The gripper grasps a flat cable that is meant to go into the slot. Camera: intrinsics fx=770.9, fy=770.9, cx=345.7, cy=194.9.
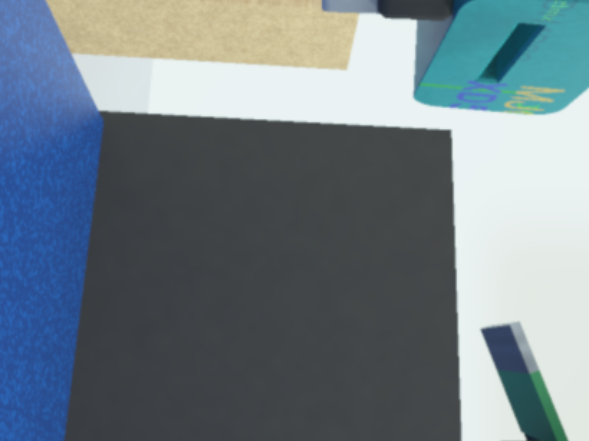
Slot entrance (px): (506, 56)
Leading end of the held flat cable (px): (497, 325)
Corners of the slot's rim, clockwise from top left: (519, 24), (541, 26), (496, 82), (477, 80)
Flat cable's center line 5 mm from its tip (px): (520, 380)
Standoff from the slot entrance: 23.2 mm
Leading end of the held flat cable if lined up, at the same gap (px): (500, 323)
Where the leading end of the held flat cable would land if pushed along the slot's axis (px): (503, 71)

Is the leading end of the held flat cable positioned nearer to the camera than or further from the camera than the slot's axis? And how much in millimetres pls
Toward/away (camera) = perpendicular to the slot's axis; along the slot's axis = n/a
3.6 mm further

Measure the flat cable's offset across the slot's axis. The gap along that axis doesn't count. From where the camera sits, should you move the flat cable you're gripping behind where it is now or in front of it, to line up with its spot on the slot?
In front

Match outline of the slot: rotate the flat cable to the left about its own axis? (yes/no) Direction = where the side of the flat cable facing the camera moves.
No

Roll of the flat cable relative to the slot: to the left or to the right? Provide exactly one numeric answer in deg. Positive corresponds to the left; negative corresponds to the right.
4

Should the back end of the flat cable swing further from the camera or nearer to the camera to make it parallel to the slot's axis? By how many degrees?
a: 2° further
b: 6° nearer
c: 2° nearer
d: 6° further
b

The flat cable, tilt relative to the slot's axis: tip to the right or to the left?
Left

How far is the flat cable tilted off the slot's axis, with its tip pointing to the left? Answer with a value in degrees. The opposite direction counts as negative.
23
